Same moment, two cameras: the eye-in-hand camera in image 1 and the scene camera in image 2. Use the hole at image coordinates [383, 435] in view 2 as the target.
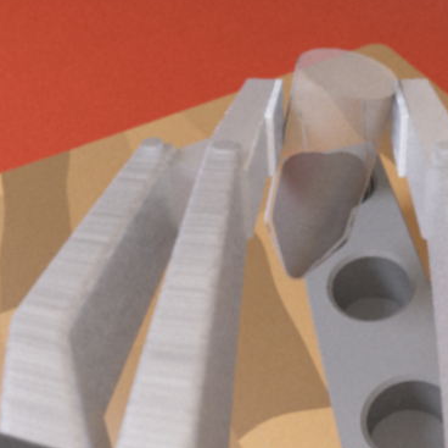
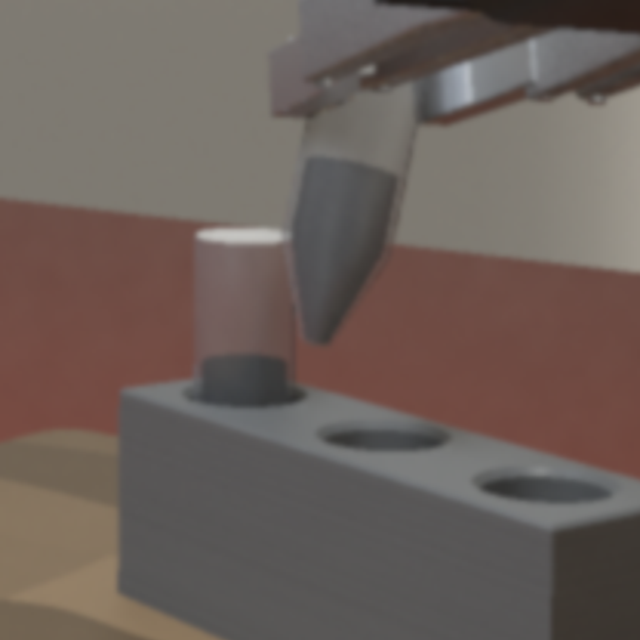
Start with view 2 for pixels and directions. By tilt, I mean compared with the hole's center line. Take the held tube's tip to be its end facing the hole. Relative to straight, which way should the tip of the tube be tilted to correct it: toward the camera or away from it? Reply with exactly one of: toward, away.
away
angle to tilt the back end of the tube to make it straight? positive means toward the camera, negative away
+16°
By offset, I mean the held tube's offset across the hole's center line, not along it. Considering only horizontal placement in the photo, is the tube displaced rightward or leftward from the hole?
It's displaced leftward.
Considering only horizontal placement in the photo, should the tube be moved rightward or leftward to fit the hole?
It should be moved rightward.
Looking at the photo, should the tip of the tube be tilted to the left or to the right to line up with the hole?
To the right.
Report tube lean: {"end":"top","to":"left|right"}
{"end":"top","to":"right"}
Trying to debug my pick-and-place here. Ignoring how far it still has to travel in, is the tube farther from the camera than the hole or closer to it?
Closer
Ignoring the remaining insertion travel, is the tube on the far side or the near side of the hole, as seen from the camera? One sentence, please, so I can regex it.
It is on the near side.
